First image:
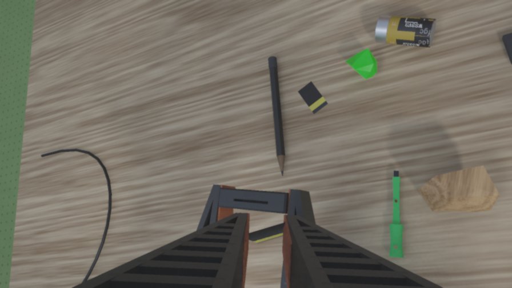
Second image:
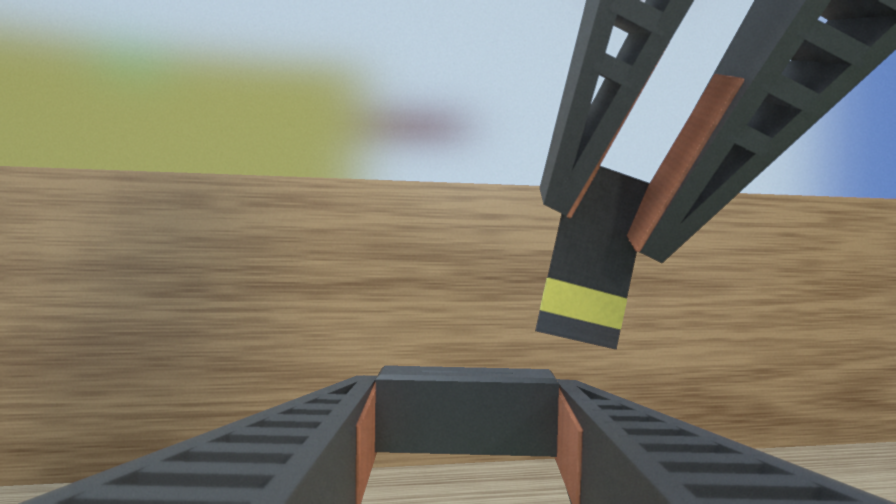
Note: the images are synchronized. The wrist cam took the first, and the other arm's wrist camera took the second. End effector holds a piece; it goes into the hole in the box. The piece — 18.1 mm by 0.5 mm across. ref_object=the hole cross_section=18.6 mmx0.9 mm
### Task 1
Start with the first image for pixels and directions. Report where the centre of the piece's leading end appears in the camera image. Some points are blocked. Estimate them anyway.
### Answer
[277, 237]

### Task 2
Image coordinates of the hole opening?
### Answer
[250, 201]

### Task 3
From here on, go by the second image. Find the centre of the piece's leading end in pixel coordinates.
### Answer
[576, 340]

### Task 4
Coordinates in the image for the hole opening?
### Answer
[466, 372]

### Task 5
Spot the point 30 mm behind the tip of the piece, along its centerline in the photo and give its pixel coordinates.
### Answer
[610, 185]

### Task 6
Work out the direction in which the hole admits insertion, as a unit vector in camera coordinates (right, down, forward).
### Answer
[-0.02, 1.00, 0.05]

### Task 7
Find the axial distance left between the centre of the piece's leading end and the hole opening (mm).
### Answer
9.8 mm

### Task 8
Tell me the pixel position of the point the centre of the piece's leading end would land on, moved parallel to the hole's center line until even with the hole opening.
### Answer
[575, 392]

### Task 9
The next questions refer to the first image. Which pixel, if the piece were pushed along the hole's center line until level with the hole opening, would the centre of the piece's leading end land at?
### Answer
[285, 236]

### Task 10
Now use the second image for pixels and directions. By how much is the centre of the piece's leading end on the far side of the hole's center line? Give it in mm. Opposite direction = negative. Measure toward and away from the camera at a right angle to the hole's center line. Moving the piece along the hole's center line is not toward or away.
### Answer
-13.0

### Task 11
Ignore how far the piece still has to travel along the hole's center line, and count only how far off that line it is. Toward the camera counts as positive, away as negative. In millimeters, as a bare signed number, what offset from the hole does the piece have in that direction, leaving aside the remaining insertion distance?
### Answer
13.0

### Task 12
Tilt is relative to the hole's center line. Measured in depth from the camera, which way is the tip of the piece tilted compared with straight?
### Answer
Toward the camera

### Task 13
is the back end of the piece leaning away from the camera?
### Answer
yes

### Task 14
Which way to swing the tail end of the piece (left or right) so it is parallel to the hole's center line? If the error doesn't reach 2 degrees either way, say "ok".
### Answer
left

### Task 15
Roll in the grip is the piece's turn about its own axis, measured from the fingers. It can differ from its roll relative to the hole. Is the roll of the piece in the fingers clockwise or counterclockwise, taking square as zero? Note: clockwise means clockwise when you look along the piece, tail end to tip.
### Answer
counterclockwise

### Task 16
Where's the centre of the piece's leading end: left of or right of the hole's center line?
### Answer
right

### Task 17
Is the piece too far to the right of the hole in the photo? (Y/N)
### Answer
Y

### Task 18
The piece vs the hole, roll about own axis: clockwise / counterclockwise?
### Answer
counterclockwise

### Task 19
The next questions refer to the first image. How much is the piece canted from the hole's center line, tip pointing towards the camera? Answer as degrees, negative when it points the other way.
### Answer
-12

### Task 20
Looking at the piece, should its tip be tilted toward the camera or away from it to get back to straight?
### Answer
toward
